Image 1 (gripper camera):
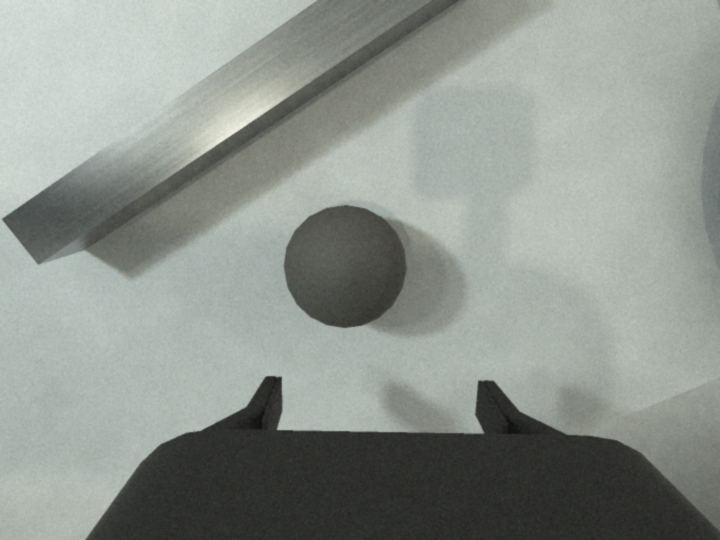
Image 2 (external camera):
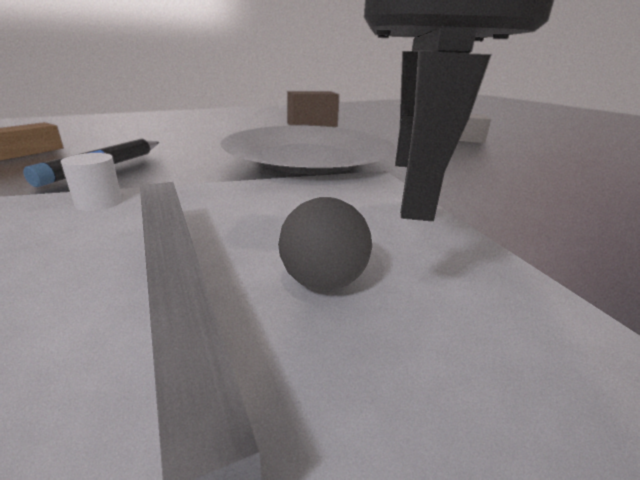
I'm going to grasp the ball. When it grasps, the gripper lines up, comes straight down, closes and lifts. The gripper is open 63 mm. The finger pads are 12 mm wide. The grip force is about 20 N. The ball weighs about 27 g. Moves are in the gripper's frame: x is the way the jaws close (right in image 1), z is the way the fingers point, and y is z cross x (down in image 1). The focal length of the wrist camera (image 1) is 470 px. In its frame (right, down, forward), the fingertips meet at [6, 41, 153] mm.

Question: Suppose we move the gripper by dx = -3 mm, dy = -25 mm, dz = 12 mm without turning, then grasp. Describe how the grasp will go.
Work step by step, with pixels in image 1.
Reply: Open fingertips: [276, 308] and [463, 312]
Their height above the table: 38 mm
Way in: clear.
The fingers overlap it by 5 mm from their tips.
They meet a corner or a slope.
That's too steep for friction to hold.
Answer: It slips out of the fingers as they lift.
